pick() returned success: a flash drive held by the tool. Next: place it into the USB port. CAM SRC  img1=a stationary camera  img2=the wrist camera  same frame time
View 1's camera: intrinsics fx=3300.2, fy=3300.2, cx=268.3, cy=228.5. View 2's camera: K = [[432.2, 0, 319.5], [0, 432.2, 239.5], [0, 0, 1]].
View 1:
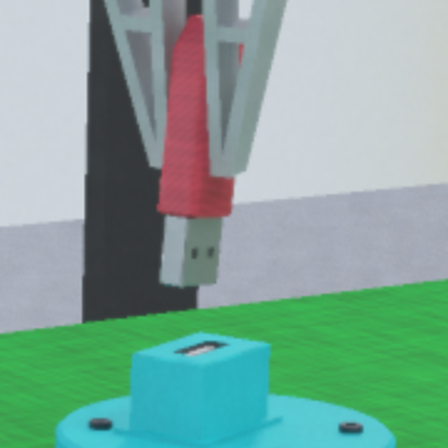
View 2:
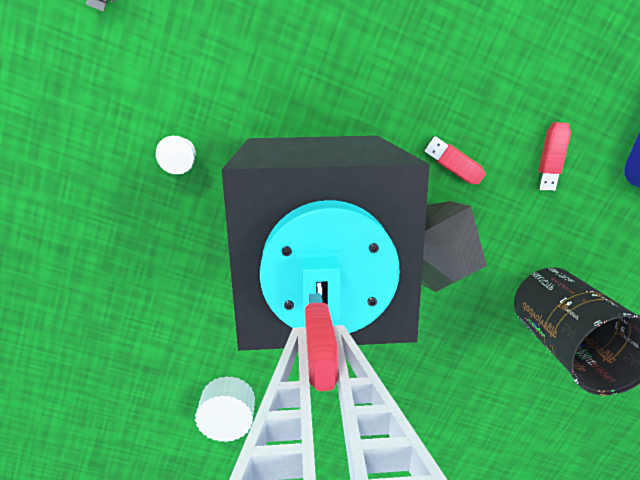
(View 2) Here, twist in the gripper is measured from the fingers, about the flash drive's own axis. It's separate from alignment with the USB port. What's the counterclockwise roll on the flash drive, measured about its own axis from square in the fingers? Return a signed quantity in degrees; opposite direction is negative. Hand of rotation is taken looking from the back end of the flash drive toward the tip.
0
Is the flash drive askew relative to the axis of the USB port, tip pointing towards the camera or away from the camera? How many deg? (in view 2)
6 deg away
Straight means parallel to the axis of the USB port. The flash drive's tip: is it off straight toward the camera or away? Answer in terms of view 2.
Away, by 6°.
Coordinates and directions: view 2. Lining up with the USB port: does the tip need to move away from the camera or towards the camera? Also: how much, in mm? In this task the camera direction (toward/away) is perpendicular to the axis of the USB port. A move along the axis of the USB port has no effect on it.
1 mm away
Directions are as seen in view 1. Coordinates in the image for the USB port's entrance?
(201, 348)
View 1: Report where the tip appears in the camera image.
(188, 284)
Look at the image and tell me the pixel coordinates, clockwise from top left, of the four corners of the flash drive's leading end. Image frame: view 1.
(158, 283), (195, 280), (217, 284), (181, 287)
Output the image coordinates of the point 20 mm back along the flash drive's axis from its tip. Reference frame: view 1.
(199, 168)
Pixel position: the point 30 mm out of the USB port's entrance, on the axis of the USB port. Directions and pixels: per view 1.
(206, 175)
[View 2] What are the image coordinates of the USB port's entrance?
(322, 295)
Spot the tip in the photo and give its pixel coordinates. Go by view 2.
(315, 308)
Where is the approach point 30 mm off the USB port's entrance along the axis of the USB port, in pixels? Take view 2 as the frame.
(328, 337)
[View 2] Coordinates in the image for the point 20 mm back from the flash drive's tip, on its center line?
(318, 332)
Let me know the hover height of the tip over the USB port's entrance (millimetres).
11
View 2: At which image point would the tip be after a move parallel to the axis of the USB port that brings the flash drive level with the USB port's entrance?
(313, 295)
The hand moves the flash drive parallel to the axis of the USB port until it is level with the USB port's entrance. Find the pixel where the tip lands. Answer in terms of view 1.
(186, 345)
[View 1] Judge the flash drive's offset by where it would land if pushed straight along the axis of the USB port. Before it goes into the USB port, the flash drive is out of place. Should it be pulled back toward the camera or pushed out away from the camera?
Pulled back
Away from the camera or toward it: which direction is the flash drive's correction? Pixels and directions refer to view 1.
Toward the camera.
